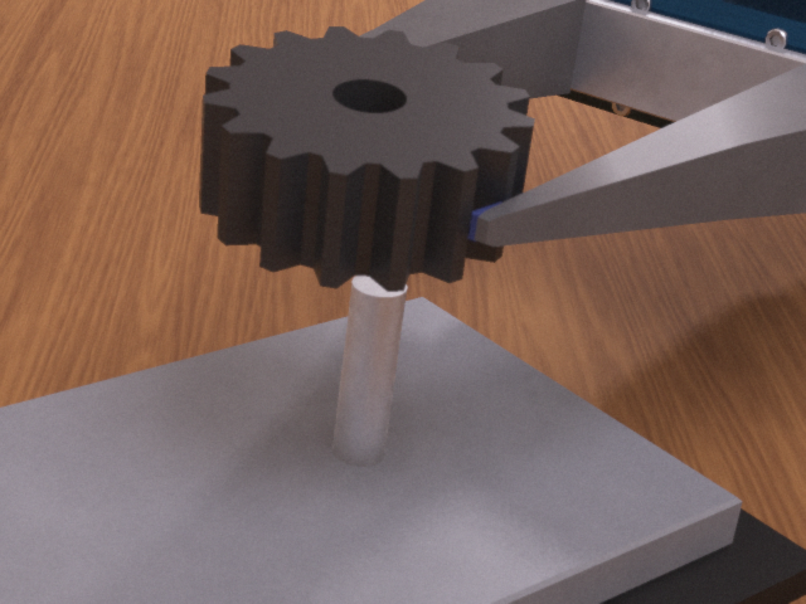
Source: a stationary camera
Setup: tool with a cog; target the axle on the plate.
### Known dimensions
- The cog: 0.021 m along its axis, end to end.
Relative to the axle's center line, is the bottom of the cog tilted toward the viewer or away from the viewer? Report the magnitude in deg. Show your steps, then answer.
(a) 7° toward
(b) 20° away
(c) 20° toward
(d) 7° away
If it were straight, the cog would be seen about 67° from end-on
It's seen about 60° from end-on
Its top leans 67 - 60 = 7° toward the viewer, so its bottom points away from the viewer
Answer: d
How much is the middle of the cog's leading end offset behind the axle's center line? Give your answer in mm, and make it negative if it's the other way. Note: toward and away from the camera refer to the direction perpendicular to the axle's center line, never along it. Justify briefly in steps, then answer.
Bottom at x=359, y=203, axle at x=379, y=284
Gap along the axis ≈ 18.1 mm
Pushed straight on, it lands at x=348, y=297
Its miss has a component of 17.1 px toward the viewer
Scale that way ≈ 2.45 px/mm
Offset = 17.1 / 2.45 = 7.0 mm
Answer: -7.0
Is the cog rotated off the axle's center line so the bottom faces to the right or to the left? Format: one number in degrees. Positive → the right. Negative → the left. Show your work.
Bottom at x=359, y=203
20 mm back along its center line: x=369, y=99
If it were straight, that would be at x=372, y=93
The difference has a component of 1.9 px to the left
At about 6.05 px/mm, that's 1.9 / 6.05 = 0.3 mm
Its top leans asin(0.3 / 20) = 1° that way, so its bottom points to the right
Answer: 1
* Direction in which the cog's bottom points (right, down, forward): [-0.10, 0.83, 0.55]
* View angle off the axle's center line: 64°
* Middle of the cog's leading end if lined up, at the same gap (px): x=391, y=192
